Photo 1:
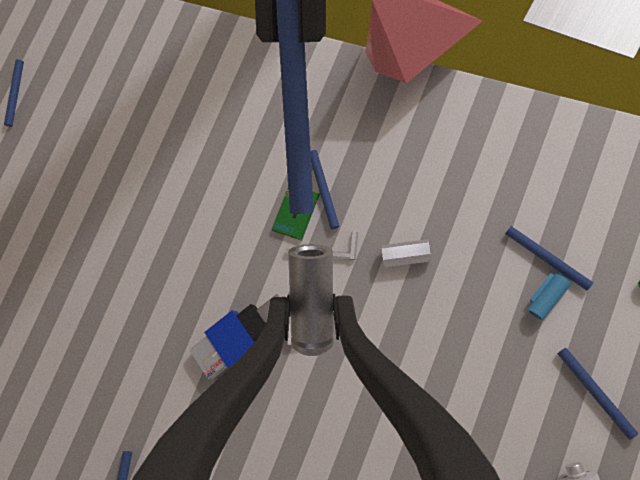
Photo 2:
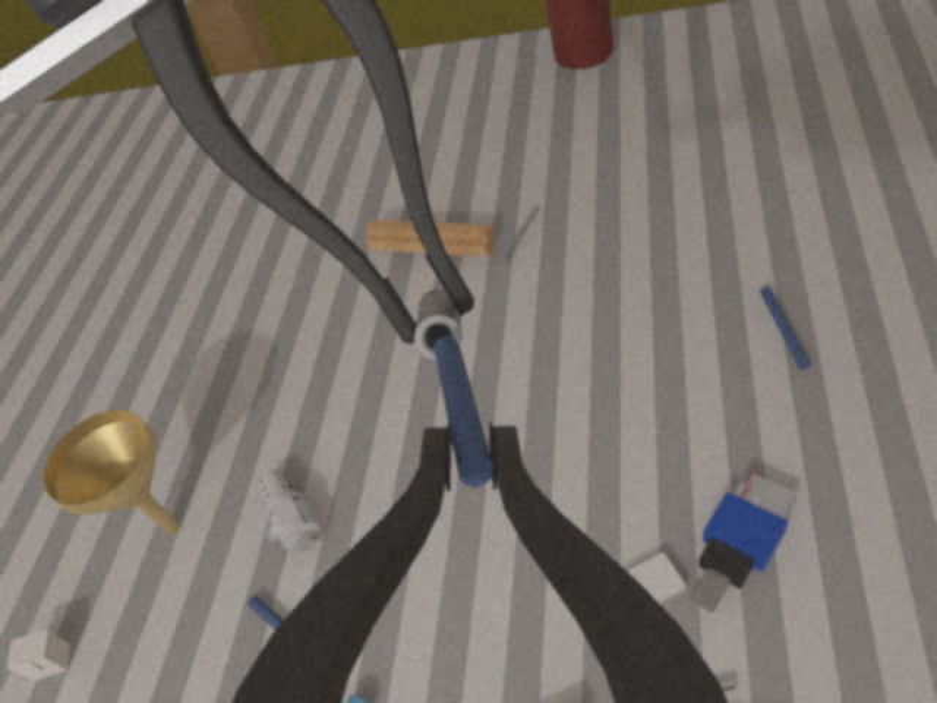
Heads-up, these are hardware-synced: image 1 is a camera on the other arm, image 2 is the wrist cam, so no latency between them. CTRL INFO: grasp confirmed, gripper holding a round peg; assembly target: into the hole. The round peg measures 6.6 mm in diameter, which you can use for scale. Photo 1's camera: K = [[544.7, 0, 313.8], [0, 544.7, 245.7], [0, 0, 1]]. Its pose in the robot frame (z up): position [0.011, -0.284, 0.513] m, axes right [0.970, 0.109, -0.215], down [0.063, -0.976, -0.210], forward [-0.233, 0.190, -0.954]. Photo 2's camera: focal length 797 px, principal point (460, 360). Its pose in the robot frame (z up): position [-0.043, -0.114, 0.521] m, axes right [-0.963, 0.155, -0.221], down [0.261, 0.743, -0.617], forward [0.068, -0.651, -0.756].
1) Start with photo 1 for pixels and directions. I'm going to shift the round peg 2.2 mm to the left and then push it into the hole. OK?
Not yet. That move goes the wrong way. Tilt the round peg's tail end 2° to the right and 6° nearer to the camera, pivoting on its tip. Move the round peg 2.2 mm to the right. Then guide it straight in.
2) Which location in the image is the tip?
(301, 212)
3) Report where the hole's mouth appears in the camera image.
(310, 251)
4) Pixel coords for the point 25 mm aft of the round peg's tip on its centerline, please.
(296, 118)
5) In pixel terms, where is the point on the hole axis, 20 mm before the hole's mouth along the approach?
(309, 180)
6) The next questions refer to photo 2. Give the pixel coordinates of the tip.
(447, 348)
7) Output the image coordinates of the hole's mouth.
(438, 338)
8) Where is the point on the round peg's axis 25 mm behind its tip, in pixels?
(457, 391)
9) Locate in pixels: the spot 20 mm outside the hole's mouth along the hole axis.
(438, 363)
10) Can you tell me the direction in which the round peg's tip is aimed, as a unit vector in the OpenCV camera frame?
[-0.10, -0.39, 0.92]
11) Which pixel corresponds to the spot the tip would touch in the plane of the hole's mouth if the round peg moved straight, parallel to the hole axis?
(446, 335)
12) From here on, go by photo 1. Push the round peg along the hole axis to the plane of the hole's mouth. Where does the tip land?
(302, 251)
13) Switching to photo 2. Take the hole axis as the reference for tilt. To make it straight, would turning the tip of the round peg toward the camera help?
No
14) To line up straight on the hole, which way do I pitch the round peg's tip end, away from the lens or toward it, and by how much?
Away from the lens, 4°
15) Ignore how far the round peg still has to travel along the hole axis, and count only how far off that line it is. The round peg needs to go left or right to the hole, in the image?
Left
